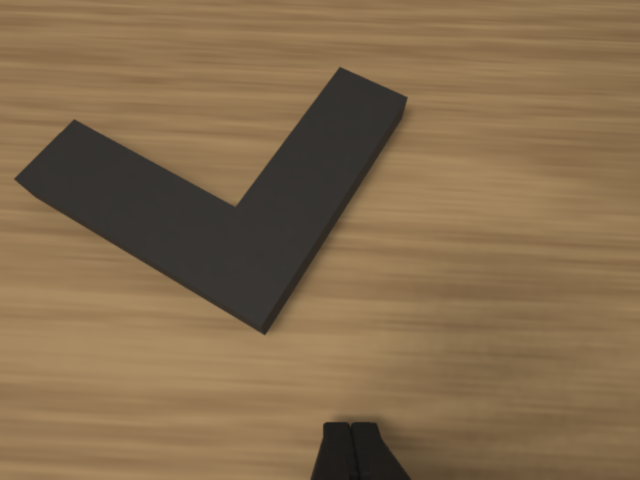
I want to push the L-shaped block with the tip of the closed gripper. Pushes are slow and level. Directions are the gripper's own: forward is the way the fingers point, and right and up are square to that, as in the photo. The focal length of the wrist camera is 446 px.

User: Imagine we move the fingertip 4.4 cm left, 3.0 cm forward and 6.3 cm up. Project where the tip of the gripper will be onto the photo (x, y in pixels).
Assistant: [212, 206]

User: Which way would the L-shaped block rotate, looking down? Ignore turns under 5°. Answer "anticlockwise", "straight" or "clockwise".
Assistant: clockwise

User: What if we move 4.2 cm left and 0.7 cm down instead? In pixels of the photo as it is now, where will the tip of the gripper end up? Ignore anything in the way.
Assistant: [195, 463]
